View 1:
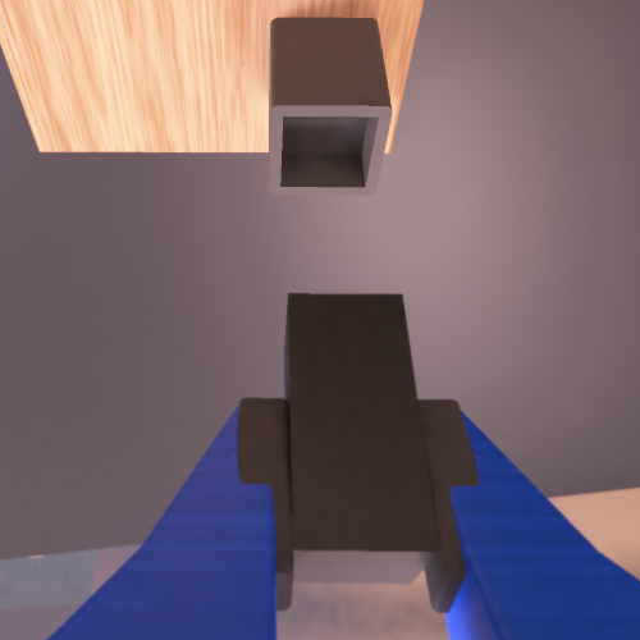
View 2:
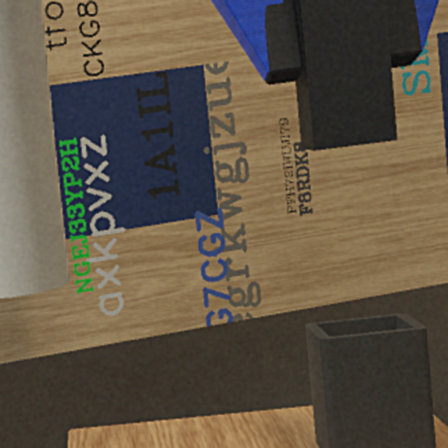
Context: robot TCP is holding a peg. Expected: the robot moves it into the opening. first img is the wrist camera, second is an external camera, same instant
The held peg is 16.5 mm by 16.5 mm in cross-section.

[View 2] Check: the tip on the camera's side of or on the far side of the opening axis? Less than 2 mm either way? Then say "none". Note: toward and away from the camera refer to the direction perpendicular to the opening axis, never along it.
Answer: none
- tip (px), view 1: (339, 325)
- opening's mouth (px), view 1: (326, 154)
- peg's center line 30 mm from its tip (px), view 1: (353, 519)
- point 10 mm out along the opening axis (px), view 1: (329, 192)
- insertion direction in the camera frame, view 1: [0.01, -0.84, 0.55]
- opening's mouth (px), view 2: (363, 325)
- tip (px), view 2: (347, 144)
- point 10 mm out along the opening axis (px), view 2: (359, 279)
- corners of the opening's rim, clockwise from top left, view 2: (316, 324), (396, 315), (414, 327), (329, 336)
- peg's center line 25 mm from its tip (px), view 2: (337, 24)
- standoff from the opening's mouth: 38.9 mm
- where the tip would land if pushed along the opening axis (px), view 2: (363, 325)
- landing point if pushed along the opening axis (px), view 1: (326, 153)
